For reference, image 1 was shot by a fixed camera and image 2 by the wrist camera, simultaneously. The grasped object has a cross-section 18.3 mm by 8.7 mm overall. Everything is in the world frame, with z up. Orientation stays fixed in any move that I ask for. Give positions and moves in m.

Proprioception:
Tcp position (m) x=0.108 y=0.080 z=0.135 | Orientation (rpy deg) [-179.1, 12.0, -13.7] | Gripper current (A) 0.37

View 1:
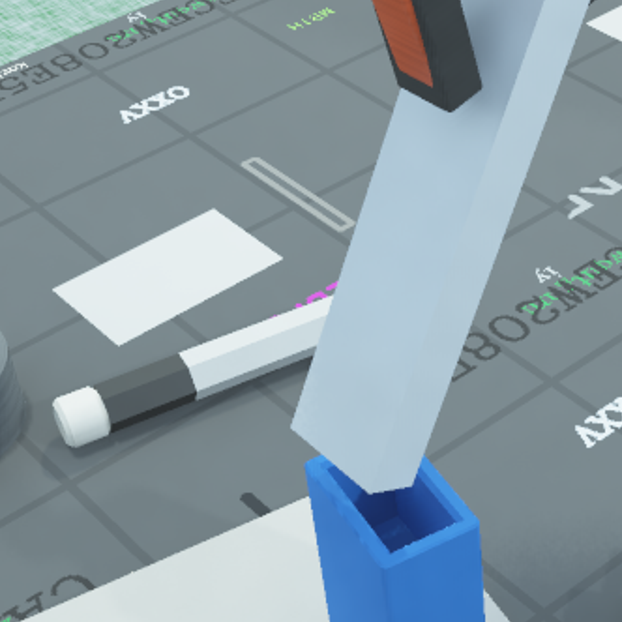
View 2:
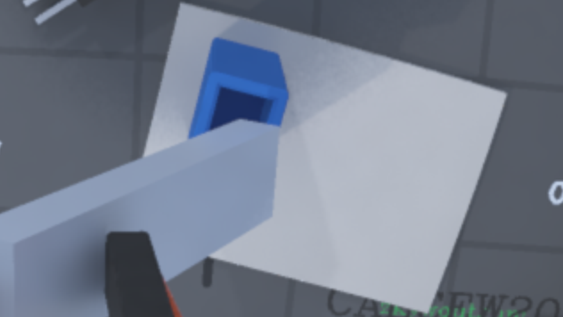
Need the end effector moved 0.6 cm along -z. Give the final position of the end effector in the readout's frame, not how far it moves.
x=0.108 y=0.080 z=0.129
